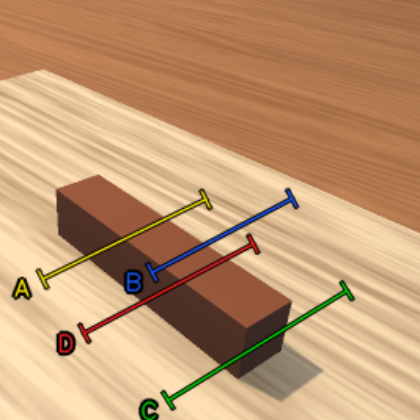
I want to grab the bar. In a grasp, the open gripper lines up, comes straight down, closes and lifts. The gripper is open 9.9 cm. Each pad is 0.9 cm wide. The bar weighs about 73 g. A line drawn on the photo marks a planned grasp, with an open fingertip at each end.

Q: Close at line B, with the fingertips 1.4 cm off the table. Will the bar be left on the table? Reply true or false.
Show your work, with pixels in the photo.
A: Open fingertips: (152, 272) and (292, 198)
Way in: a finger hits the bar at (160, 254).
Answer: true
